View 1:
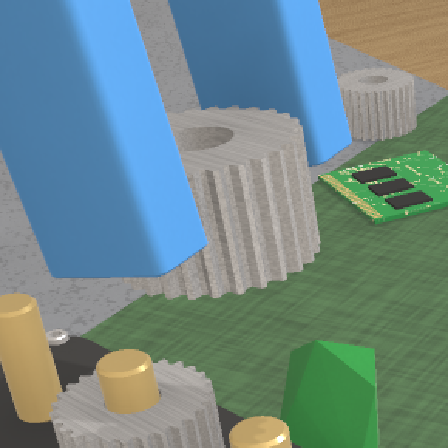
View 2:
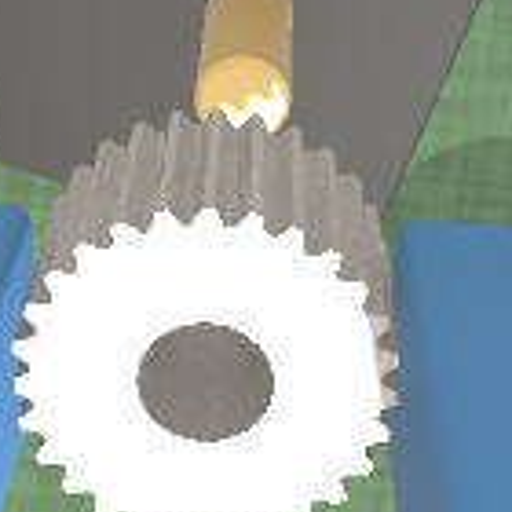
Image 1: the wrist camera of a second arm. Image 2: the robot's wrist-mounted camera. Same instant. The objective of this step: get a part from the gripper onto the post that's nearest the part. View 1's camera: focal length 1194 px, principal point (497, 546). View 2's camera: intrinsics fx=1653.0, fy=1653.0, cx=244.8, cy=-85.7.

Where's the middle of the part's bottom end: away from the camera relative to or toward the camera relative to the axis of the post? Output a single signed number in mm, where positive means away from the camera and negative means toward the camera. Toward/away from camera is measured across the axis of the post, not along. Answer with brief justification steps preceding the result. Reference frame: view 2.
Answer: View 2: leading end at (214, 265), post at (242, 103)
View 1: leading end at (220, 255), post at (258, 429)
Let g be the gap along the axis, d the offset away from view 2's camera, and s the offset to the right in view 2
s ≈ -1.3 mm
In view 2 it looks 15.1 mm out along the axis: 0.46 g + 0.89 d + 0.01 s = 15.1
In view 1 it looks 28.1 mm out along the axis: 0.85 g - 0.33 d + 0.41 s = 28.1
Solving: g = 33.5 mm, d = -0.4 mm
=> -0.4
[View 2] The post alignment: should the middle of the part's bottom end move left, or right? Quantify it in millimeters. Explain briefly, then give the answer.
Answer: Leading end at (214, 265), post at (242, 103)
Gap along the axis ≈ 33.6 mm
Pushed straight on, it lands at (230, 99)
Its miss has a component of 11.9 px left
Scale that way ≈ 9.0 px/mm
Offset = 11.9 / 9.0 = 1.3 mm
=> 1.3 mm right
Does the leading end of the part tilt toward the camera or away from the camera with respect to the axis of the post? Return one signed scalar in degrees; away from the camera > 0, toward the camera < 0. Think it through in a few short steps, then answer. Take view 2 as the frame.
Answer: If it were straight, the part would be seen about 33° from end-on
It's seen about 30° from end-on
Its rear end leans 33 - 30 = 3° toward the camera, so its leading end points away from the camera
=> 3
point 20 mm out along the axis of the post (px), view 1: (240, 328)
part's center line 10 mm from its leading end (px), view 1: (208, 194)
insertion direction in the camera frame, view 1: [0.02, 0.78, 0.62]
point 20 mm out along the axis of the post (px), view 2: (234, 194)
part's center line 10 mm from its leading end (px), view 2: (210, 325)
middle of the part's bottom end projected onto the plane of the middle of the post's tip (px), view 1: (252, 433)
